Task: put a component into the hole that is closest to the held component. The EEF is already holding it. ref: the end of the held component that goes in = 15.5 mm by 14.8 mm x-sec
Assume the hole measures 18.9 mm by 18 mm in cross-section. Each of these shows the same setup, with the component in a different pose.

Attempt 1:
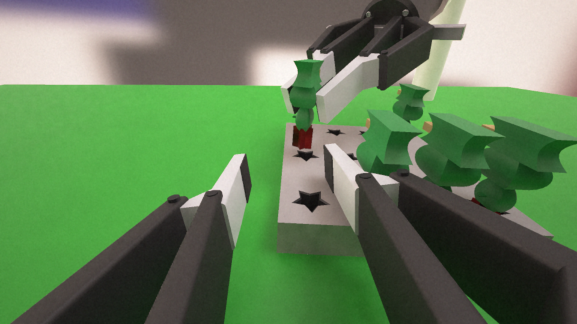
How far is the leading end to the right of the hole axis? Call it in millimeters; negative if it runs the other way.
-3.2
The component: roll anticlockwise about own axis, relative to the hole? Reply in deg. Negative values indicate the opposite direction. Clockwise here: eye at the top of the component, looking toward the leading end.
-17
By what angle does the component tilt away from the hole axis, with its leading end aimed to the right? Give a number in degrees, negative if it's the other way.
-1
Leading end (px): (302, 146)
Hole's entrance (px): (305, 155)
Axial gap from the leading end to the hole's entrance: 6.9 mm

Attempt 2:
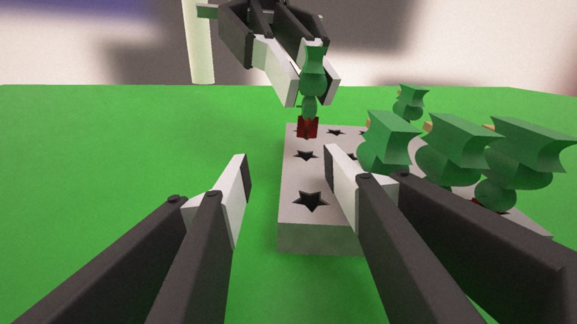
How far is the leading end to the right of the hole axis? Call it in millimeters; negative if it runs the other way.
-0.7
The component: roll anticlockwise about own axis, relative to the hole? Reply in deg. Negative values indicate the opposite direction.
0
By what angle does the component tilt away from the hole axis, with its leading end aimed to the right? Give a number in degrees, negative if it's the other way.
0
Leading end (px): (306, 136)
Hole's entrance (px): (305, 155)
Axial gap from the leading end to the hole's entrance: 15.6 mm
